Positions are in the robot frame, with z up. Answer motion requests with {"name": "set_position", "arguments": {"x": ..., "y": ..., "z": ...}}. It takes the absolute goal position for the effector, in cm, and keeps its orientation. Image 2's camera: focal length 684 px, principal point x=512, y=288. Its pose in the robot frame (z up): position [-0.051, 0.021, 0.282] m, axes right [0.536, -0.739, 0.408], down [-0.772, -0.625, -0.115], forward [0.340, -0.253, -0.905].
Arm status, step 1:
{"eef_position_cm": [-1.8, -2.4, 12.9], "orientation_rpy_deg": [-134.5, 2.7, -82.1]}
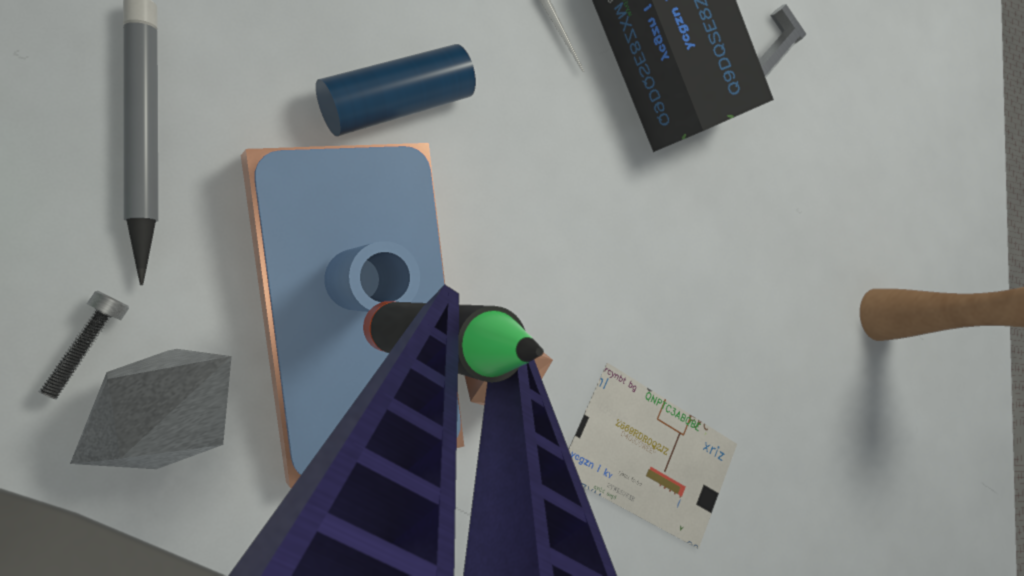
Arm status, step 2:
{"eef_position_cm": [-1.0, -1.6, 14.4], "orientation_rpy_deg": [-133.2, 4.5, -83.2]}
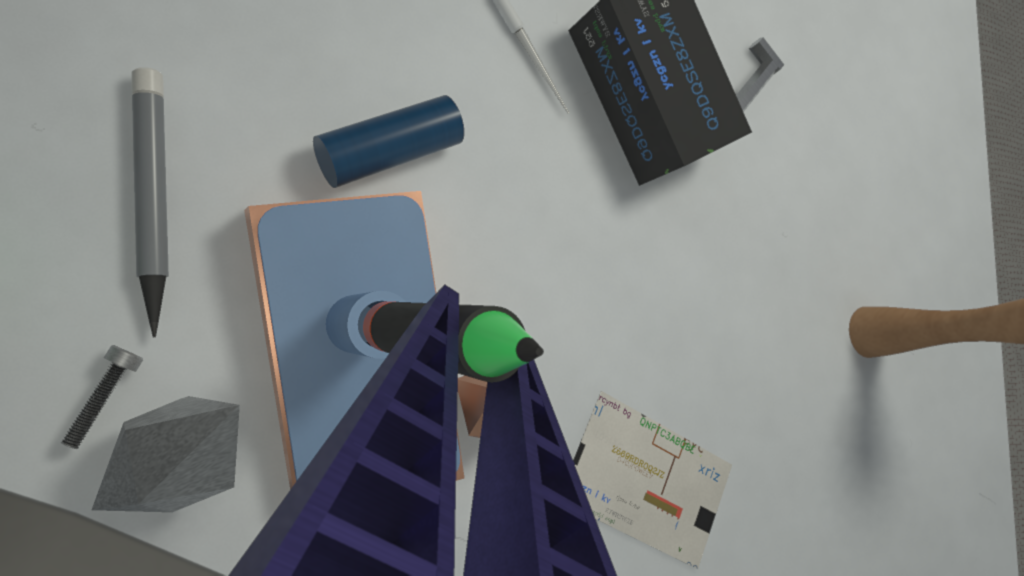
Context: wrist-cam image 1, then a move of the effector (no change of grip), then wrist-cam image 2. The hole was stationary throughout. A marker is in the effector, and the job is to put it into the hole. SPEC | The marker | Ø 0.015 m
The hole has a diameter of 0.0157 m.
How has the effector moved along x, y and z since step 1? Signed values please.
[0.8, 0.8, 1.5]

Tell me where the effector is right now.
[-1.0, -1.6, 14.4]
